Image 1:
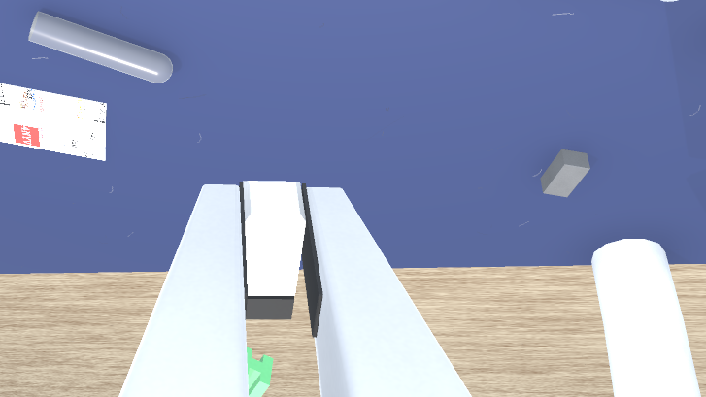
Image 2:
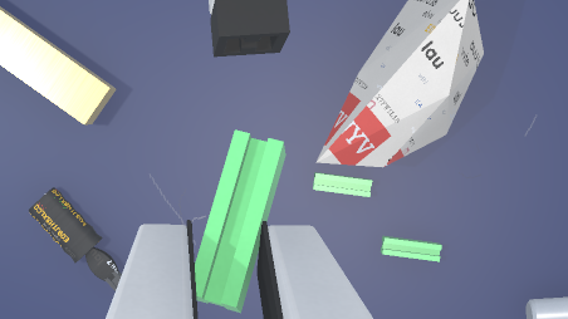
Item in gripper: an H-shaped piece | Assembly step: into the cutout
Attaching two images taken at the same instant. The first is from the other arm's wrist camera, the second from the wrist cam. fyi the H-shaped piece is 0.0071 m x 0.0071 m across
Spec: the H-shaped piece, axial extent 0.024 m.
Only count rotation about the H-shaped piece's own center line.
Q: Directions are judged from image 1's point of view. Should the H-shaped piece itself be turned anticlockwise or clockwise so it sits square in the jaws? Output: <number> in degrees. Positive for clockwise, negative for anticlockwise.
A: -12

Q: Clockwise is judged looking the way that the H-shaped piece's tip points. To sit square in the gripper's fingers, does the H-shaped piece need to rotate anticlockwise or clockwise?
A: Clockwise

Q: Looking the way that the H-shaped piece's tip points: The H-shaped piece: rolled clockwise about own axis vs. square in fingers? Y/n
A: No
